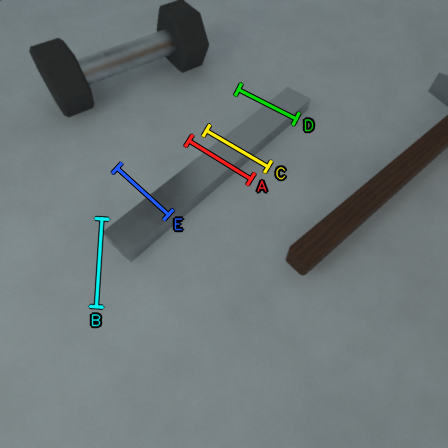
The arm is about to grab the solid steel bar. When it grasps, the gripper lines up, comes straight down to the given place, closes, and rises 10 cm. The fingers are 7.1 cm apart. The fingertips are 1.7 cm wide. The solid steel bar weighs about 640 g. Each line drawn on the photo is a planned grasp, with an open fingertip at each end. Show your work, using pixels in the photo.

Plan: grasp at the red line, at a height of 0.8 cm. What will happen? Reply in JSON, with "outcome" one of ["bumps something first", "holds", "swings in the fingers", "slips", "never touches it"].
Open fingertips: (188, 140) and (250, 179)
Way in: clear.
The fingers overlap it by 0.5 cm from their tips.
Width at the pads: 2.8 cm
Once gripped, the pads press on it head-on.
Weight: about 640 g
Center of mass: (221, 160), 0.1 cm horizontally from the middle of where it's gripped
The pads can hold that.
Answer: {"outcome": "holds"}
